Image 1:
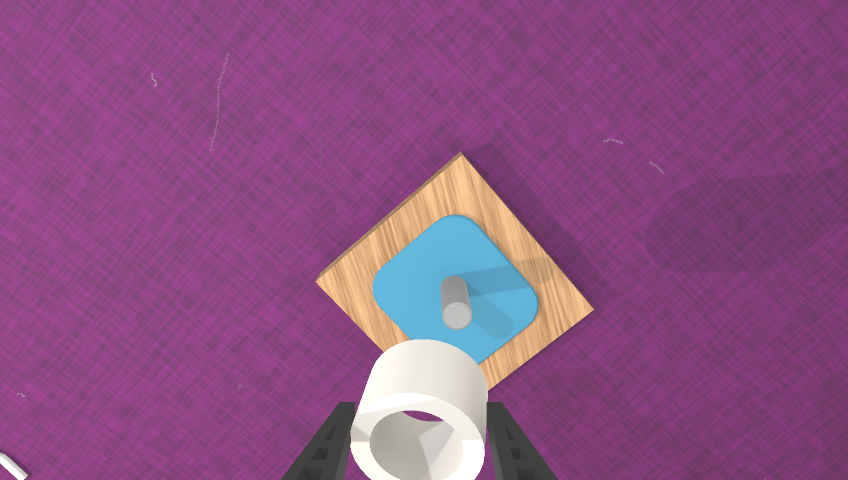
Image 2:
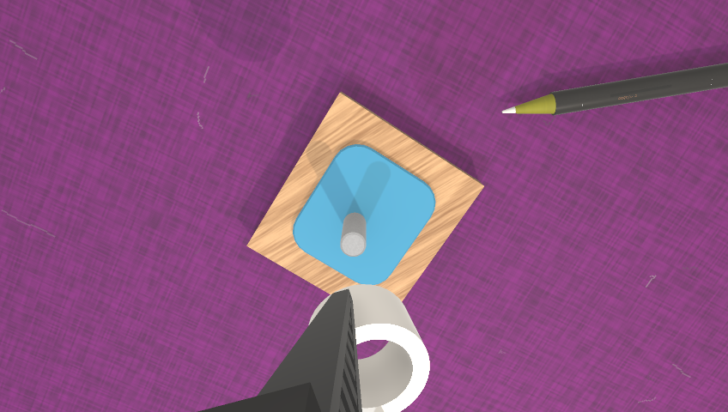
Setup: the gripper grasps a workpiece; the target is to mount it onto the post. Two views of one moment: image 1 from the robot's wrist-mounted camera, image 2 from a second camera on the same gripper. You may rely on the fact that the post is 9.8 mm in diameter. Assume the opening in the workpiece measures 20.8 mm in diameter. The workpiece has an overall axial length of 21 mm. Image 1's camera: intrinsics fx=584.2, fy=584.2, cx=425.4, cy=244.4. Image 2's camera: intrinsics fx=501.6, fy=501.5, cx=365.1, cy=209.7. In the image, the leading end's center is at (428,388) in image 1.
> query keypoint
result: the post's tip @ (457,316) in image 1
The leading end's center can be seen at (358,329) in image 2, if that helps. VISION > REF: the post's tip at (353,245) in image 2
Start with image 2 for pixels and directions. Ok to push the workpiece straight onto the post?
No. Swing the workpiece's rear end 11 degrees left and 4 degrees closer to the camera, pivoting on its leading end. Move the workpiece 9.3 mm closer to the camera. Then guide it straight on.
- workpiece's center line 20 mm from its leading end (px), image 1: (416,446)
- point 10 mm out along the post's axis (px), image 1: (459,329)
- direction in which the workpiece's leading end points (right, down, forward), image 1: [0.13, -0.41, 0.90]
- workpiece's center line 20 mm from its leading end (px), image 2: (372,373)
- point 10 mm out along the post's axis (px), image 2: (352,254)
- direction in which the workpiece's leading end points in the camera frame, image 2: [-0.19, -0.34, 0.92]
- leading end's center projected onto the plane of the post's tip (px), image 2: (360,268)
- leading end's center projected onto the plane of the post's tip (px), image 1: (427,316)
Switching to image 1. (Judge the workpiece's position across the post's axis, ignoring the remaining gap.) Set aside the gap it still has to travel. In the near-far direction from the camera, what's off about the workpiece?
It's too near the camera.
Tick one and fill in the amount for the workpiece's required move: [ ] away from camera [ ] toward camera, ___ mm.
Away from camera, 0.8 mm
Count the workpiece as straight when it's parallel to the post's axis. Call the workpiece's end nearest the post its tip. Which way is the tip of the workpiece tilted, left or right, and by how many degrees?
Right, 8 degrees
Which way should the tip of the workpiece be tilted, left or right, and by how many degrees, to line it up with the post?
Left, 8 degrees
